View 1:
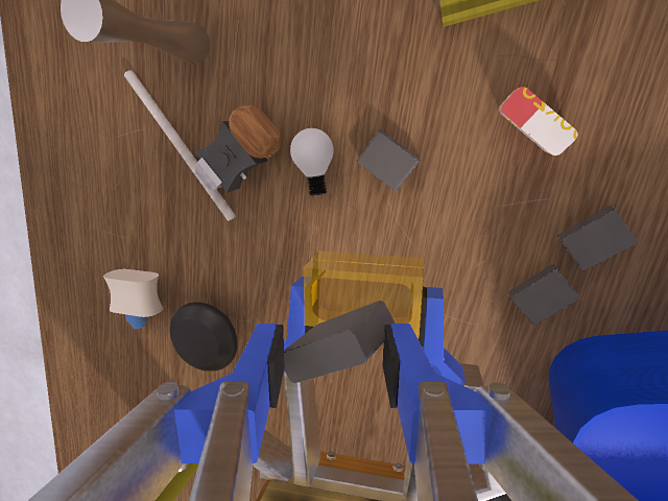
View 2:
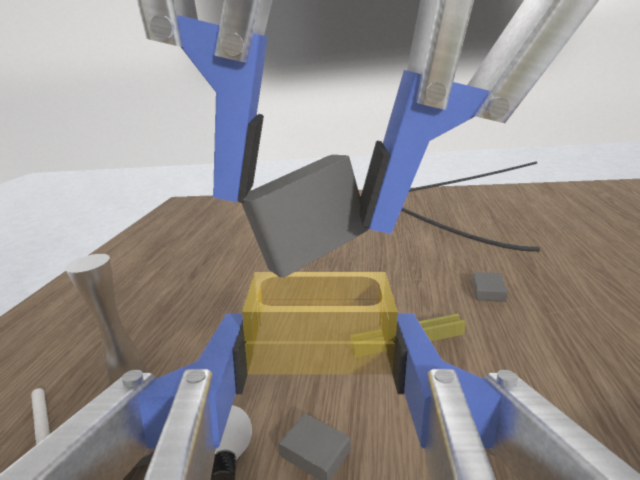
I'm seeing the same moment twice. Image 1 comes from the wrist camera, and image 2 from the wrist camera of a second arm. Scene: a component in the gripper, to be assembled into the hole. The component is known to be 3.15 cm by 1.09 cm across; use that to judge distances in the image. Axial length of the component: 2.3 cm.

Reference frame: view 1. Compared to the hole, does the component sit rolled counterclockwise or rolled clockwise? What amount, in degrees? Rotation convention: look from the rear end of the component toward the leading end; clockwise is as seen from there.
32° counterclockwise

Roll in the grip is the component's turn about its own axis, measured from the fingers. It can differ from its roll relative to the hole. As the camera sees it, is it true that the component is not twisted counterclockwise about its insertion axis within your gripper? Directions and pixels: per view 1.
No

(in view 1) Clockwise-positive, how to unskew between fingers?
+32°

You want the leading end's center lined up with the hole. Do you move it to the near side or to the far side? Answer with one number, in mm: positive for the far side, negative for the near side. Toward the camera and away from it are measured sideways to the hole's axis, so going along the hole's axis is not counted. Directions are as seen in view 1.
-2.2

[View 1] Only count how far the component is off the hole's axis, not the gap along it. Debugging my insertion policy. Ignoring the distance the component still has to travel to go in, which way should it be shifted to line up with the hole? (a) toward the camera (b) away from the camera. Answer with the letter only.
a

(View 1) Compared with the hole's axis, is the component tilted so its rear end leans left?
Yes

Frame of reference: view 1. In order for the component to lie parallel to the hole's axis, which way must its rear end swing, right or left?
Right

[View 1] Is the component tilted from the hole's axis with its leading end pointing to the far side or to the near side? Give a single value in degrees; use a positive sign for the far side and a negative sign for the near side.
-6

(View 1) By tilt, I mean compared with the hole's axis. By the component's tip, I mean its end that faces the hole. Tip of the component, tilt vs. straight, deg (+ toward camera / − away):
6°

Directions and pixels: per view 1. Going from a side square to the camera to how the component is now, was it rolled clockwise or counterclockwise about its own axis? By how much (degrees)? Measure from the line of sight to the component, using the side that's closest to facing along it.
18° clockwise
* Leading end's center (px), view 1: [353, 326]
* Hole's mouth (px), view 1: [360, 302]
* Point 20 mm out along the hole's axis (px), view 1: [351, 326]
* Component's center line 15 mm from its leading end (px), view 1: [332, 346]
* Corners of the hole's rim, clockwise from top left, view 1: [311, 276], [413, 284], [411, 329], [312, 319]
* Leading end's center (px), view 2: [319, 248]
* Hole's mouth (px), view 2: [320, 290]
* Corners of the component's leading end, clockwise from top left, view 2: [266, 268], [351, 222], [371, 228], [282, 279]
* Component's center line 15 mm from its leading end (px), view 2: [304, 202]
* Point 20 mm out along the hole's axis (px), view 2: [320, 231]
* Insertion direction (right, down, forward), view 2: [0.00, 0.92, 0.40]
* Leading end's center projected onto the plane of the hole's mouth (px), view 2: [319, 294]
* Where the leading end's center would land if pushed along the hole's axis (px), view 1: [360, 308]
